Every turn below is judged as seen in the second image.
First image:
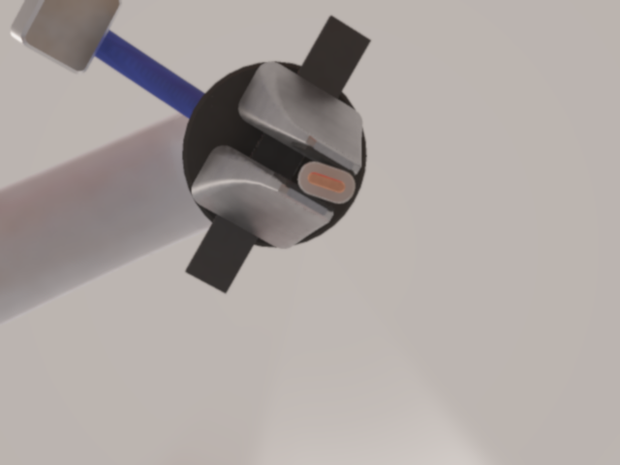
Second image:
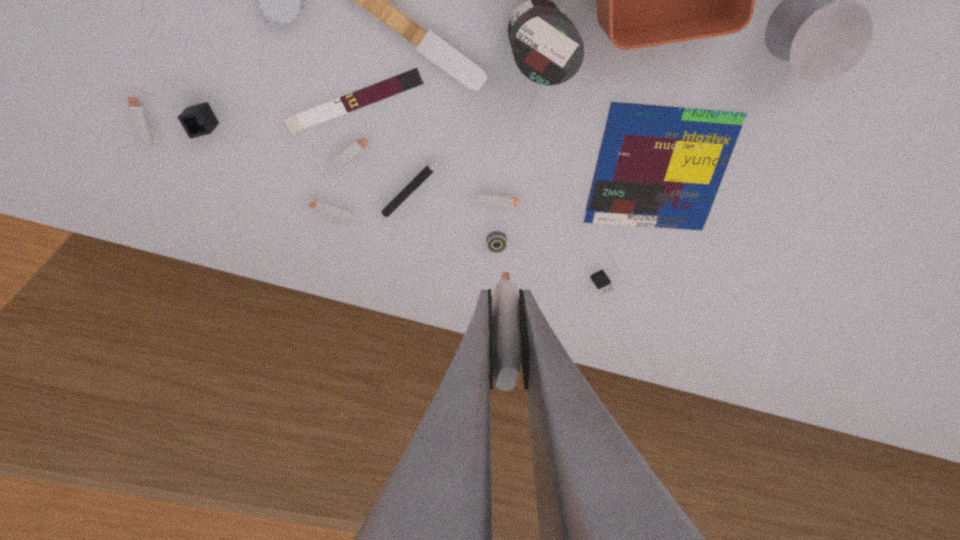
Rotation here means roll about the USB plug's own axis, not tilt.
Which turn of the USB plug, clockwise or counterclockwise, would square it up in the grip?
counterclockwise
